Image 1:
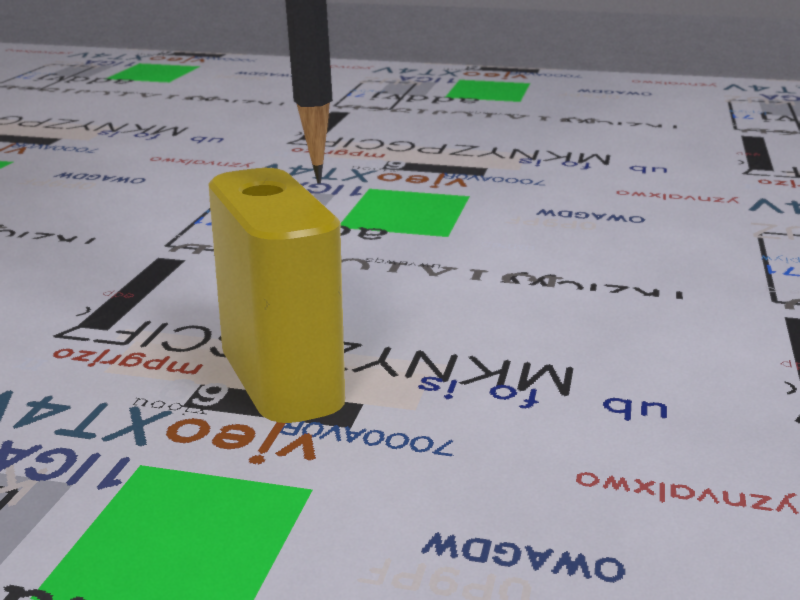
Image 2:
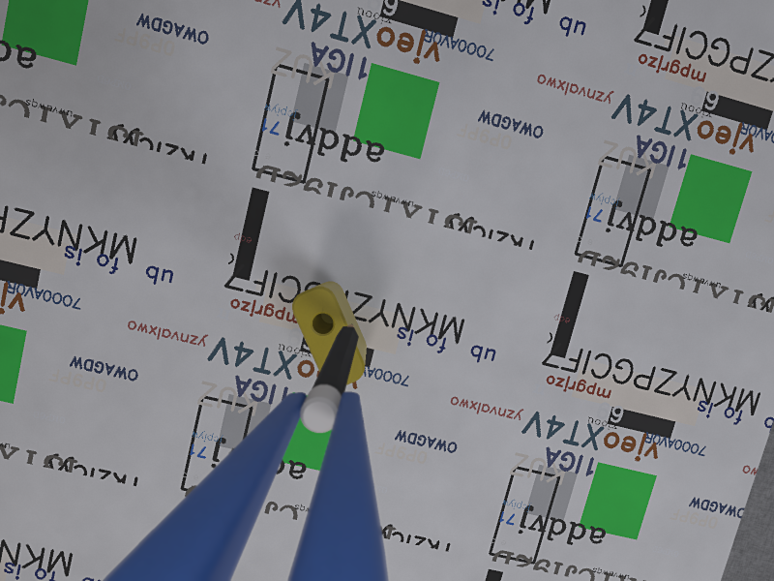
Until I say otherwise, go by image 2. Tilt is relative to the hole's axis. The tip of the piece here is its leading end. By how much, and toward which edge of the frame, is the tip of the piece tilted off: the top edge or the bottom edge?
4° toward the top edge
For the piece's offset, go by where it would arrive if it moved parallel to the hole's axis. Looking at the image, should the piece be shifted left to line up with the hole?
Yes
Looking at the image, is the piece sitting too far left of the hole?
No
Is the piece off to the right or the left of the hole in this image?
The right
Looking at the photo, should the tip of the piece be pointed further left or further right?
It should be pointed further left.
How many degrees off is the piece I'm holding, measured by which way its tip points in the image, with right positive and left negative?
2°
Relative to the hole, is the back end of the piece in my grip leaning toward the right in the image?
No
